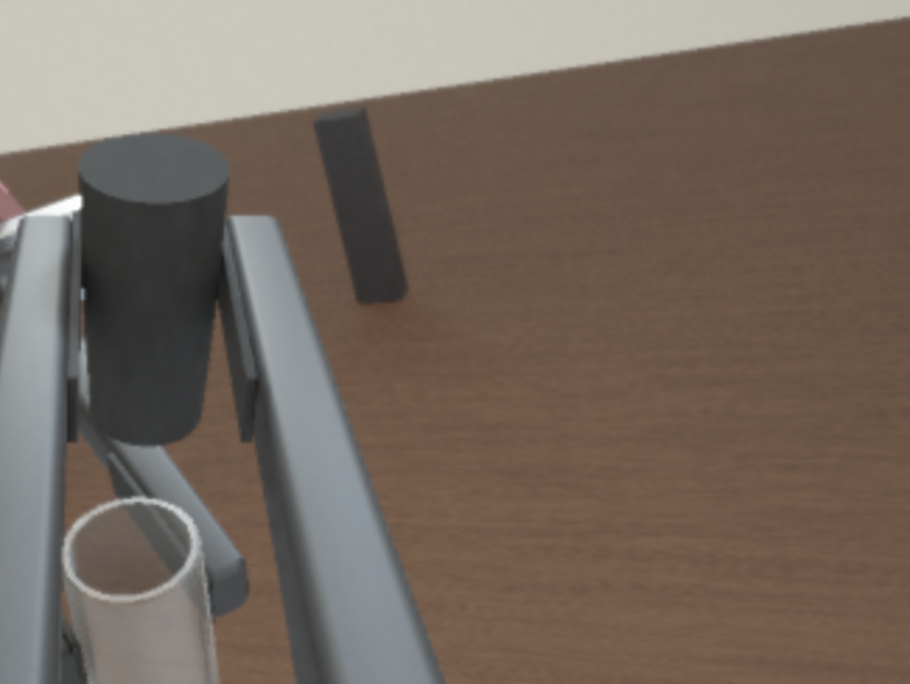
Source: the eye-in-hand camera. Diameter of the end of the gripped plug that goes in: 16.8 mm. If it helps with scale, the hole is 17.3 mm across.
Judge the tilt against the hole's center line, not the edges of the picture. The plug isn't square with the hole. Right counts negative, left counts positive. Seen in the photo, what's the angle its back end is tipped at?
-8°
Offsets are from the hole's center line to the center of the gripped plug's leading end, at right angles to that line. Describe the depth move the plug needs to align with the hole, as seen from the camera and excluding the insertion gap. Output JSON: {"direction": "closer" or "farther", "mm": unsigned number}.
{"direction": "farther", "mm": 2}
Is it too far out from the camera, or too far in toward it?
Too far in toward the camera, 2 mm.
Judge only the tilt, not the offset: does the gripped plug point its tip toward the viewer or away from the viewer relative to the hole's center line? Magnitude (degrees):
1° away
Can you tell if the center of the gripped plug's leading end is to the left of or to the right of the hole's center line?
Right
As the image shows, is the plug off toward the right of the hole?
Yes
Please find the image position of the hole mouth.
(130, 547)
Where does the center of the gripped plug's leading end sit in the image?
(146, 408)
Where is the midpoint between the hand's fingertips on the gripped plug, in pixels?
(147, 238)
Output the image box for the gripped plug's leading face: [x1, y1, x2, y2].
[90, 374, 201, 446]
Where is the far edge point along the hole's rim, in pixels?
(124, 503)
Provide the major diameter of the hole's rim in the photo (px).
123
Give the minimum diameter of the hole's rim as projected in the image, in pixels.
91
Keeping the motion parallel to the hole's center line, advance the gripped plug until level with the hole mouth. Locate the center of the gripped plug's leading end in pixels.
(167, 552)
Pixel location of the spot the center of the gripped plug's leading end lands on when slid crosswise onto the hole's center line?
(106, 404)
